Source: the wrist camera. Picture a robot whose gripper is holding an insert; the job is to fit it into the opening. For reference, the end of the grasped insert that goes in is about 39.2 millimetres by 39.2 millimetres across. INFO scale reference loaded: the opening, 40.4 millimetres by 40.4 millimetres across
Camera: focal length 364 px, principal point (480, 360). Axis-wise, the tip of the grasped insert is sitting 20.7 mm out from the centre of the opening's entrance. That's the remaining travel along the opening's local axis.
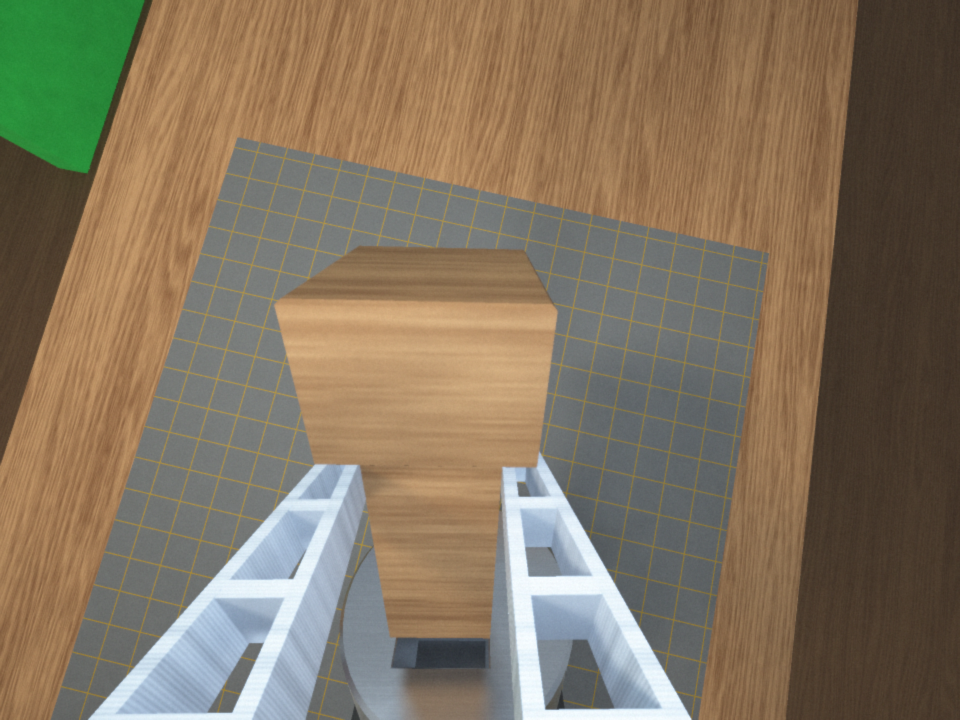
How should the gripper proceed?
It's lined up and straight, so slide it straight in.
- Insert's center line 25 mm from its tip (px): (442, 552)
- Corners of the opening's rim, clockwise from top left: (409, 571), (487, 572), (488, 667), (392, 666)
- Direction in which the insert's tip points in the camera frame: [-0.02, 0.88, 0.47]
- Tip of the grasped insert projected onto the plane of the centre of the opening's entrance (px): (445, 614)
